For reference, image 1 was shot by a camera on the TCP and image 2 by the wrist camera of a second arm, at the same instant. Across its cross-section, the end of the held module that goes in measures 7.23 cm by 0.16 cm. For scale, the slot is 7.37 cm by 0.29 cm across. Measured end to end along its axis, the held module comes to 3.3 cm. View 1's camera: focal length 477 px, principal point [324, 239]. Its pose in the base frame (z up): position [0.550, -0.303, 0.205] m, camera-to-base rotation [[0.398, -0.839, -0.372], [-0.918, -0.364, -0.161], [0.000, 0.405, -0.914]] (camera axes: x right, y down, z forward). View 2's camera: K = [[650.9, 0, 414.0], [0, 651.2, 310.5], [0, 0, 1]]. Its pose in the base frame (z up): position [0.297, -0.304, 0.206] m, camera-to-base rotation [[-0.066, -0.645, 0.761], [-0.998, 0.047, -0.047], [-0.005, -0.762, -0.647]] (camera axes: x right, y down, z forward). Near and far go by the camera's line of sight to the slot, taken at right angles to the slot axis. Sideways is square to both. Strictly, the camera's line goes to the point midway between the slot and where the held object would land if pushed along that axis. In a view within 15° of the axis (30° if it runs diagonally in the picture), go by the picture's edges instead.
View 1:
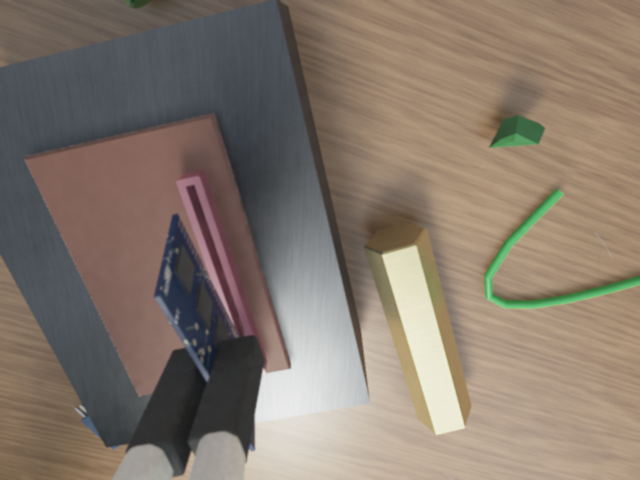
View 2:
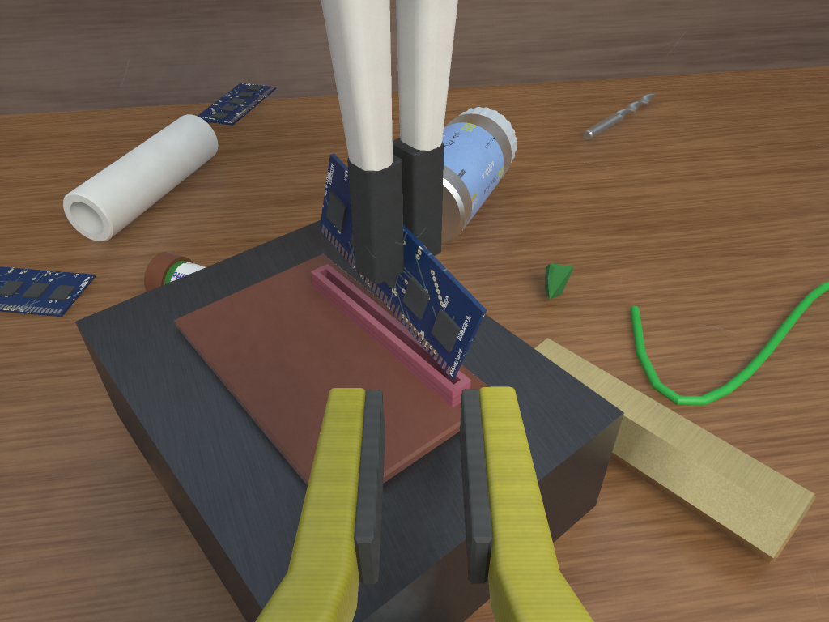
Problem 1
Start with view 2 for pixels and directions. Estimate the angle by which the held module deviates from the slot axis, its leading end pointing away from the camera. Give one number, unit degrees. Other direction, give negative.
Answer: 10

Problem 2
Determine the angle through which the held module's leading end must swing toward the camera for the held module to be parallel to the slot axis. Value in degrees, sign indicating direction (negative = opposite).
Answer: 10

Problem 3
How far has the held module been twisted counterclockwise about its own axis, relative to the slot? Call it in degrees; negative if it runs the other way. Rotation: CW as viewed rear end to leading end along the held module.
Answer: 0

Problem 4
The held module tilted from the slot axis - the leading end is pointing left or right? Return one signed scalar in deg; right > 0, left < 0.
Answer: -12
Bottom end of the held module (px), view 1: [219, 301]
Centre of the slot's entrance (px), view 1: [224, 286]
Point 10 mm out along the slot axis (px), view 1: [218, 301]
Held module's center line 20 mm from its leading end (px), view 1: [216, 350]
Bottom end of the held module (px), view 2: [382, 299]
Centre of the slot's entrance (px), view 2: [383, 320]
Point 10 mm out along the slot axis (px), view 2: [382, 297]
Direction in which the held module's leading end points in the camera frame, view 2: [-0.21, 0.63, 0.74]
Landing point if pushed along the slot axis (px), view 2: [383, 321]
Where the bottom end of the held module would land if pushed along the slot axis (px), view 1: [225, 286]

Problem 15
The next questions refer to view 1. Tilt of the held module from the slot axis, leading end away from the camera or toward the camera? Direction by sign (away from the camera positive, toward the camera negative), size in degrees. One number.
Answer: -10

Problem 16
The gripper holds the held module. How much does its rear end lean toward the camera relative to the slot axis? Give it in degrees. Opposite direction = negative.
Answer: -10
